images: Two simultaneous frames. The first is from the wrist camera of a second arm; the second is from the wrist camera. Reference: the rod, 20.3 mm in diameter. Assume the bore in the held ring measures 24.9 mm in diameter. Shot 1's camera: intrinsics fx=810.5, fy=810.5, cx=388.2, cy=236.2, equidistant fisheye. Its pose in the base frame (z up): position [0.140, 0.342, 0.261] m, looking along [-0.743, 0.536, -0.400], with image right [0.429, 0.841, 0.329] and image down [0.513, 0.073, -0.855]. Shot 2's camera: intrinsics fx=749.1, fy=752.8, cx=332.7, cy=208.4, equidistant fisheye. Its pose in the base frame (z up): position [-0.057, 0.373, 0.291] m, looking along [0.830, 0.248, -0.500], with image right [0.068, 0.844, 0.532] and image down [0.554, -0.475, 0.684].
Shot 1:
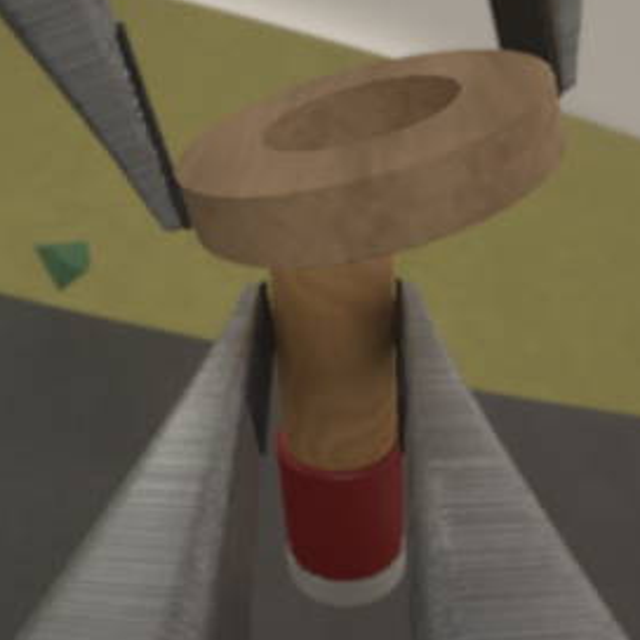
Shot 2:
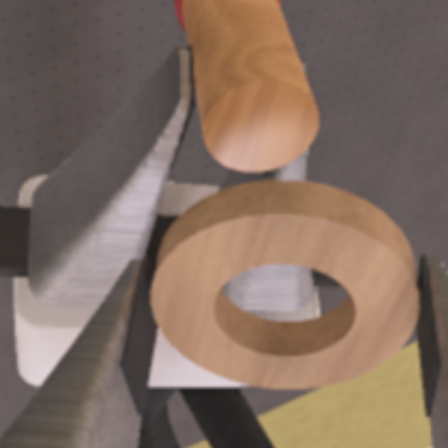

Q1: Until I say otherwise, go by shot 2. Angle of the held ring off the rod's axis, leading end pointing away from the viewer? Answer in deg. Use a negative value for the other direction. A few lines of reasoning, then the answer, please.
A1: Leading end at (286, 278)
10 mm back along its center line: (284, 320)
If it were straight, that would be at (297, 322)
The difference has a component of 3.2 px toward the viewer
At about 3.33 px/mm, that's 3.2 / 3.33 = 1.0 mm
Its rear end leans asin(1.0 / 10) = 6° that way, so its leading end points away from the viewer
Answer: 6
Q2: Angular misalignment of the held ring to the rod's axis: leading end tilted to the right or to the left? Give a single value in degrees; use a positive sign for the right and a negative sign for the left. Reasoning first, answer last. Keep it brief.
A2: Leading end at (286, 278)
10 mm back along its center line: (284, 320)
If it were straight, that would be at (297, 322)
The difference has a component of 12.4 px to the left
At about 5.78 px/mm, that's 12.4 / 5.78 = 2.1 mm
Its rear end leans asin(2.1 / 10) = 12° that way, so its leading end points to the right
Answer: 12
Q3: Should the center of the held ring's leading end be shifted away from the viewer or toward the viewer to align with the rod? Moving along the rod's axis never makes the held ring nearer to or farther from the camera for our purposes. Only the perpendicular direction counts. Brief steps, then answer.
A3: Shot 2: leading end at (286, 278), rod at (261, 128)
Shot 1: leading end at (377, 173), rod at (329, 214)
Let g be the gap along the axis, d the offset away from shot 2's camera, and s the offset to the right in shot 2
s ≈ -2.6 mm
In shot 2 it looks 27.1 mm out along the axis: 0.65 g + 0.76 d + 0.01 s = 27.1
In shot 1 it looks 4.8 mm out along the axis: 0.92 g - 0.37 d + 0.15 s = 4.8
Solving: g = 14.9 mm, d = 23.0 mm
Answer: toward
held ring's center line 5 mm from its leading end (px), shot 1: (367, 135)
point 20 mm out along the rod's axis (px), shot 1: (324, 89)
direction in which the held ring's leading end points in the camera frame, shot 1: [0.24, 0.88, 0.42]
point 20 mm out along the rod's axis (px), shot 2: (284, 209)
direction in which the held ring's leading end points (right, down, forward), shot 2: [-0.01, -0.67, 0.74]
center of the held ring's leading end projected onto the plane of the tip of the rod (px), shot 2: (271, 219)
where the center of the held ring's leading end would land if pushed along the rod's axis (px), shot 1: (378, 279)
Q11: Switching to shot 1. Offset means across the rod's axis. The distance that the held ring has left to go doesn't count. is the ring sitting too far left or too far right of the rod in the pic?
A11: too far right
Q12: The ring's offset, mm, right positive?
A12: 6.8 mm
